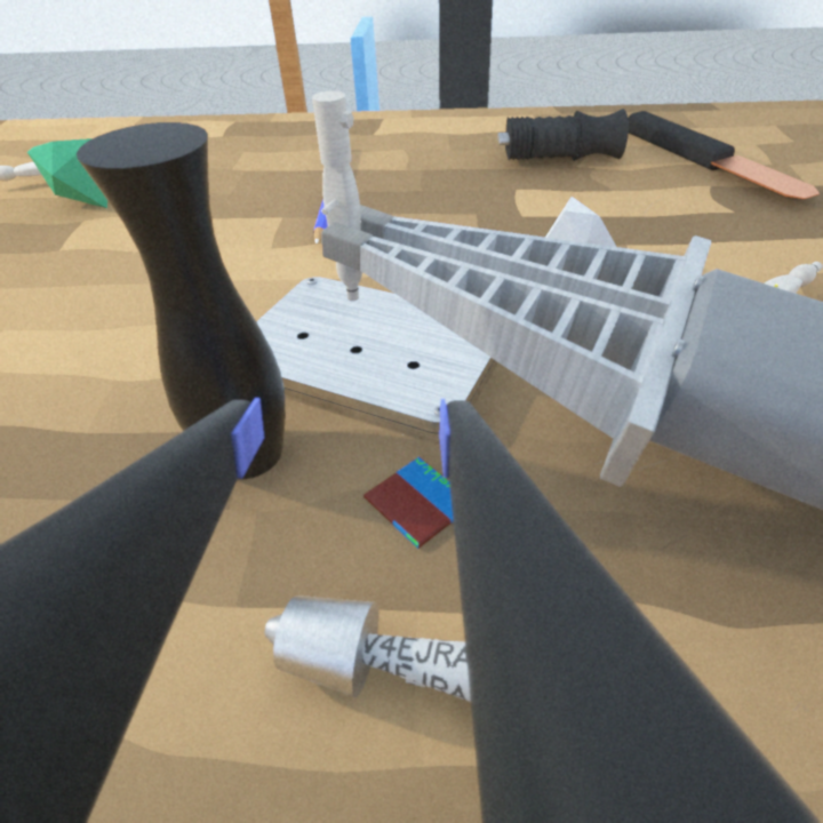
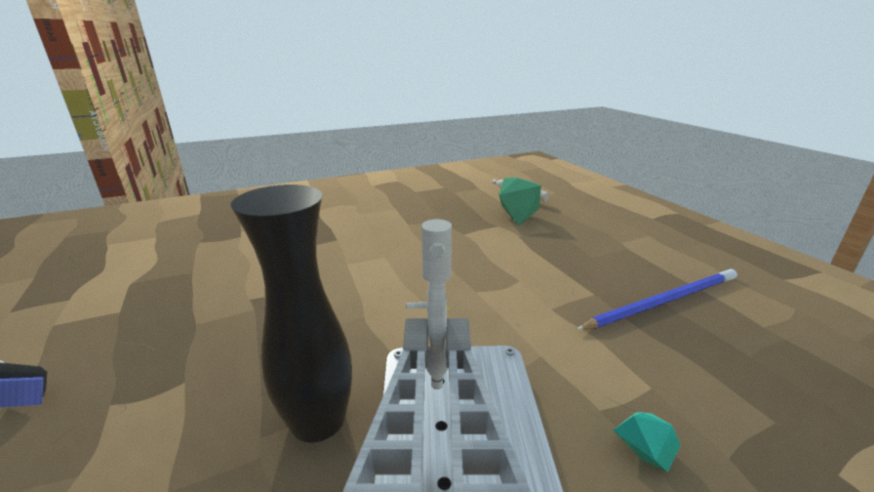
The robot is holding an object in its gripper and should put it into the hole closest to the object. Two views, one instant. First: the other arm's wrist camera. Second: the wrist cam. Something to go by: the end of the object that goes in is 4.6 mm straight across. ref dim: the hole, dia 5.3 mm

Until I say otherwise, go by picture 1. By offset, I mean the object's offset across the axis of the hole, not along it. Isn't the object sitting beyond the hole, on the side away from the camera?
No

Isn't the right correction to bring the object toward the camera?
No
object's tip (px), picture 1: (353, 297)
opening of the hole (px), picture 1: (356, 349)
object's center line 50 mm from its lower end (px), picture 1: (336, 159)
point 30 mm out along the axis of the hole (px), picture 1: (347, 284)
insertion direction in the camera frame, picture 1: [0.04, 0.72, 0.69]
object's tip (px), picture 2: (437, 385)
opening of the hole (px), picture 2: (441, 425)
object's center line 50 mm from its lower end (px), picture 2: (436, 274)
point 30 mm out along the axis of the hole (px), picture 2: (441, 372)
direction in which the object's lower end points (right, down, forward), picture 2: [0.00, 0.89, 0.46]
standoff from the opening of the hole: 26.2 mm
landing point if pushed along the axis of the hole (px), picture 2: (437, 432)
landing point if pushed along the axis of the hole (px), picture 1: (360, 354)

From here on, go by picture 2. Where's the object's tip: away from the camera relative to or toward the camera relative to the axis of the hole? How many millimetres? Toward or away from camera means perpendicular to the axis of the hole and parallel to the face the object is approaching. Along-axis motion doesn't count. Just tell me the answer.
toward, 3.0 mm
